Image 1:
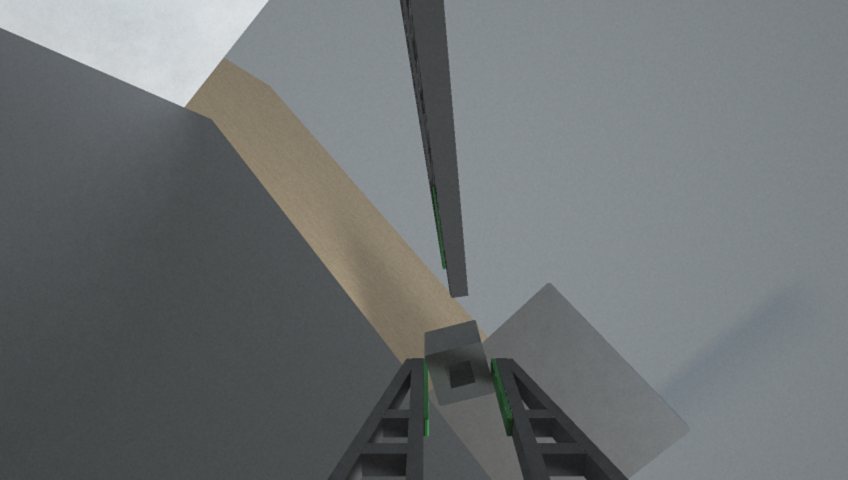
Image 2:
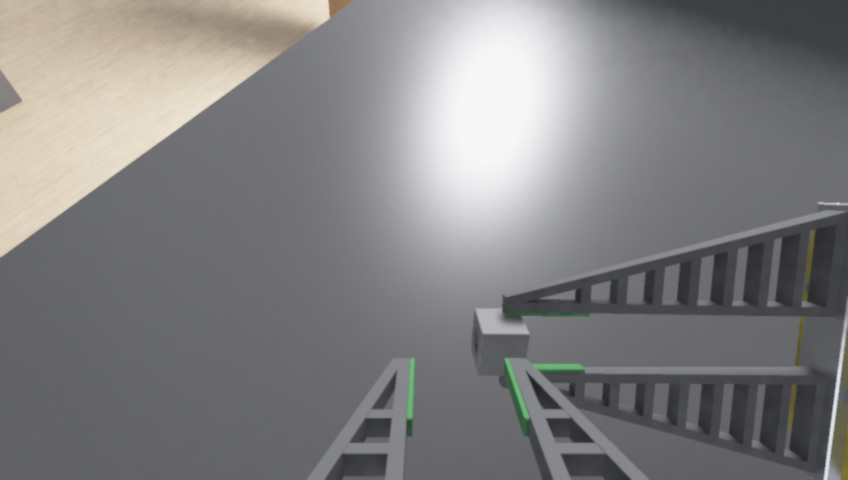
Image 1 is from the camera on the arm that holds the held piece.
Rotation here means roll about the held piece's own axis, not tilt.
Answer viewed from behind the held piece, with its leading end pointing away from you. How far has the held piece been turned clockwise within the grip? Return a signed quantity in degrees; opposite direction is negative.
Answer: -16

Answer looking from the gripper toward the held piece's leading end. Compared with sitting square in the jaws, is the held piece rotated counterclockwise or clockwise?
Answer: Counterclockwise
